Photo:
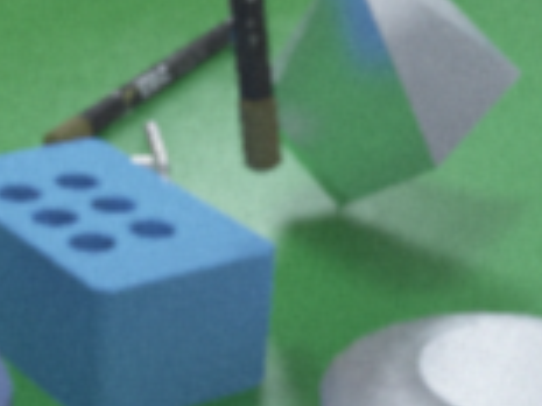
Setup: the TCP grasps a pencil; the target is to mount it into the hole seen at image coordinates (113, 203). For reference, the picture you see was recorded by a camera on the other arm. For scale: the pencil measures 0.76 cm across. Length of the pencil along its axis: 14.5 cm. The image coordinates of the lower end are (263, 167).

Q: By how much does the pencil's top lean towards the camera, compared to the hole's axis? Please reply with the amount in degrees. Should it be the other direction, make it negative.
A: 2

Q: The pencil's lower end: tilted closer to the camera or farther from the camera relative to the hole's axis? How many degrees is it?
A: 2° farther

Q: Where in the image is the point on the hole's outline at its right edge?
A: (137, 205)

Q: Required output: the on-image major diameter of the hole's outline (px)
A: 46

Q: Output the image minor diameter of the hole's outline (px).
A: 18

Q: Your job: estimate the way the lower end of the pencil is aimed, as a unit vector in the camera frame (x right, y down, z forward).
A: [0.10, 0.88, 0.46]

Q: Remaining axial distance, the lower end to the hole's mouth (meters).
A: 0.0093 m

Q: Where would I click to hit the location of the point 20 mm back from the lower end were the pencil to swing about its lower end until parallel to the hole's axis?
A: (271, 66)

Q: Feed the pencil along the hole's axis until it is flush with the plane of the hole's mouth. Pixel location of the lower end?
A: (260, 212)

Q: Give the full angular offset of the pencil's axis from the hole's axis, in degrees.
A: 10
